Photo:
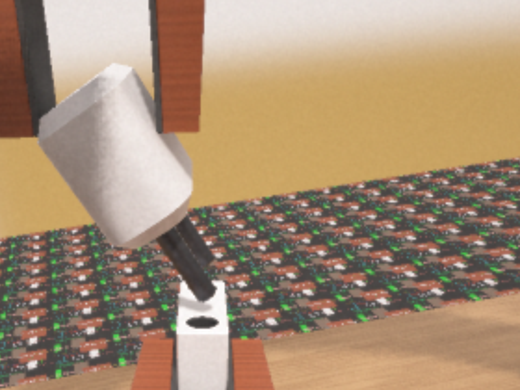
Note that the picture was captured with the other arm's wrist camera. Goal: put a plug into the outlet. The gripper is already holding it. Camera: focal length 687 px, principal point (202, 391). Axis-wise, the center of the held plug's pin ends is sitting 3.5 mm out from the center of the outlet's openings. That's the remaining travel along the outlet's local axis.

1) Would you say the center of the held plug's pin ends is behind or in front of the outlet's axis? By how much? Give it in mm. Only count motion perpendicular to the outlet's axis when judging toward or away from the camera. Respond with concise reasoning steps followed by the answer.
Tip at (207, 279), outlet at (202, 304)
Gap along the axis ≈ 3.5 mm
Pushed straight in, it lands at (207, 295)
Its miss has a component of 8.8 px away from the viewer
Scale that way ≈ 1.76 px/mm
Offset = 8.8 / 1.76 = 5.0 mm
Final answer: 5.0 mm behind

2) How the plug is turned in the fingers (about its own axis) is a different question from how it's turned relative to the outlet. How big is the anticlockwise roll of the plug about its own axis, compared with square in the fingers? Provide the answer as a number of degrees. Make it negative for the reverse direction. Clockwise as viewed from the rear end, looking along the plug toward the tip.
1

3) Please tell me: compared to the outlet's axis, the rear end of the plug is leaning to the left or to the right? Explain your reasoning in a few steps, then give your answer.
Tip at (207, 279)
30 mm back along its center line: (121, 150)
If it were straight, that would be at (208, 122)
The difference has a component of 87.4 px to the left
At about 5.41 px/mm, that's 87.4 / 5.41 = 16.2 mm
Its rear end leans asin(16.2 / 30) = 33° that way, so its tip points to the right
Final answer: left

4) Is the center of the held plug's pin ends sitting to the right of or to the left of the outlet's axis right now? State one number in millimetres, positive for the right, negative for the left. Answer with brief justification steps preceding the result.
Tip at (207, 279), outlet at (202, 304)
Gap along the axis ≈ 3.5 mm
Pushed straight in, it lands at (207, 295)
Its miss has a component of 5.4 px to the right
Scale that way ≈ 4.9 px/mm
Offset = 5.4 / 4.9 = 1.1 mm
Final answer: 1.1

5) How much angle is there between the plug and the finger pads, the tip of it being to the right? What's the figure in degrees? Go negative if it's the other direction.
31

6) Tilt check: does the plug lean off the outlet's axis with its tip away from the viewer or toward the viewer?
away

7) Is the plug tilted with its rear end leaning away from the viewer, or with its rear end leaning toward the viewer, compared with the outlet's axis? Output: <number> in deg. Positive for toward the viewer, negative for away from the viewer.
2

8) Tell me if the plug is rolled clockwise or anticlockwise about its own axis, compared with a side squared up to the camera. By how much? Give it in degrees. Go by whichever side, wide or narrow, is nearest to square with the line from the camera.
11° clockwise

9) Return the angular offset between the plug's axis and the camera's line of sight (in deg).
72

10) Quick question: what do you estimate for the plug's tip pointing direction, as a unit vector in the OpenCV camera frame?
[0.54, 0.73, 0.43]

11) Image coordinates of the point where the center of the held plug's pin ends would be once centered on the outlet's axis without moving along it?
(202, 287)
